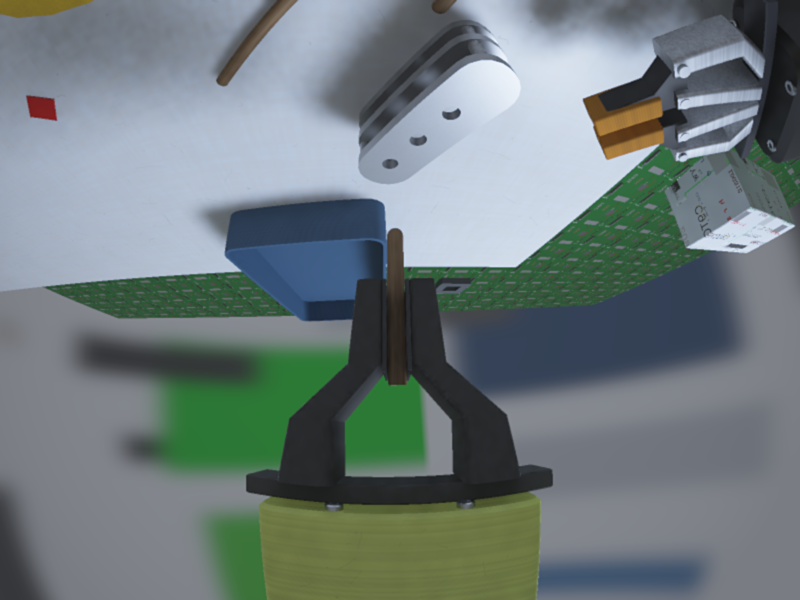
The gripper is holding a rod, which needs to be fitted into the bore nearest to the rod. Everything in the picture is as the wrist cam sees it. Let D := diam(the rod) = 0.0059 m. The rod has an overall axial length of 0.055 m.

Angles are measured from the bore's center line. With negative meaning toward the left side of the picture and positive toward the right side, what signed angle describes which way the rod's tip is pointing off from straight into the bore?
+2.6°
